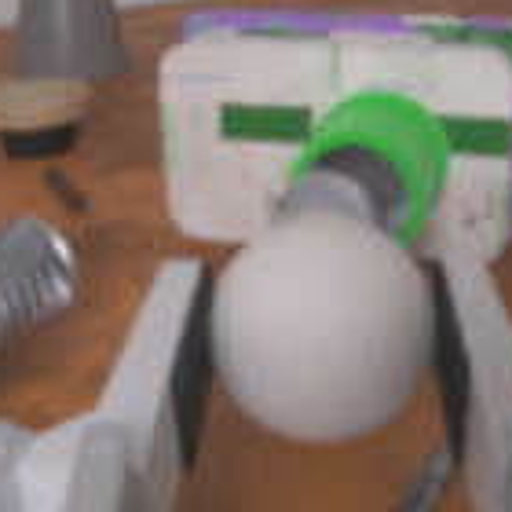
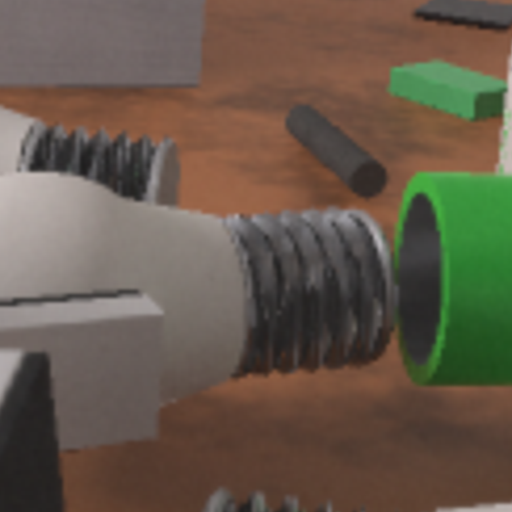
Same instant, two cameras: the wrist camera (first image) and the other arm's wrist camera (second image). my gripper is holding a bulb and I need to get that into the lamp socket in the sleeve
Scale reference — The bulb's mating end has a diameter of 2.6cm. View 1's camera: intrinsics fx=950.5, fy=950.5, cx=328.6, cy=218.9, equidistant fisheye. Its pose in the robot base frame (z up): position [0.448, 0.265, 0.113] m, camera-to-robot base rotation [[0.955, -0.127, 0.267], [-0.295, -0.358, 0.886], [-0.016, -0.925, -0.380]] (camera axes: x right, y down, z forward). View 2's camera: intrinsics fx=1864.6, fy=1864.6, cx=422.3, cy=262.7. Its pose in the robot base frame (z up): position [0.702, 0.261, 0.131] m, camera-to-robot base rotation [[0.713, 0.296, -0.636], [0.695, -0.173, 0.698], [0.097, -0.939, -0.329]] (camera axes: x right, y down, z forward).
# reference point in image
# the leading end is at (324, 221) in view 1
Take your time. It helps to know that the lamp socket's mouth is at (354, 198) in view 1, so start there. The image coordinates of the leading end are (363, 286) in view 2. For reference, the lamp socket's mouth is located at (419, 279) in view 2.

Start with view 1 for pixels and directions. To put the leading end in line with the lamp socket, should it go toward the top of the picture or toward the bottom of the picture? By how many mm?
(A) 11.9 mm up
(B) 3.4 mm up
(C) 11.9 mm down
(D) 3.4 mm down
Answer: B
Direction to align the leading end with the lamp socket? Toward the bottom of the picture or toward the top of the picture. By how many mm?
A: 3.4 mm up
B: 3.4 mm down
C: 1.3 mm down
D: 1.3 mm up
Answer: A
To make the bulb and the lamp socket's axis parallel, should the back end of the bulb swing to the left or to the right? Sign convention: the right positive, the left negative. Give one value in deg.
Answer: -14.3
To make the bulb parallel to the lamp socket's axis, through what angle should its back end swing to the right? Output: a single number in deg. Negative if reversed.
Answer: -14.3
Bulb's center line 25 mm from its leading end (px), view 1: (324, 265)
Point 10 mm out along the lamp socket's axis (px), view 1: (344, 213)
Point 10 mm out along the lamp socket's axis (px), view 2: (357, 278)
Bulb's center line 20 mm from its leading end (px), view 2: (247, 296)
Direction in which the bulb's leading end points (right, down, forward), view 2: [0.87, -0.07, 0.48]
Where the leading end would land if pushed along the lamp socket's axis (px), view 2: (409, 286)
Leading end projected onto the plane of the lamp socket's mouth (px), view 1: (332, 209)
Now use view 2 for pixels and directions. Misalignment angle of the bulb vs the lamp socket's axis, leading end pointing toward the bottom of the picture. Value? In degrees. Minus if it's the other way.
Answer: -4.5
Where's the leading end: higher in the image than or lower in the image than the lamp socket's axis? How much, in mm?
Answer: 1.2 mm lower
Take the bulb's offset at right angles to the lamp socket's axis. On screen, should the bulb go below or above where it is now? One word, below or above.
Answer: above
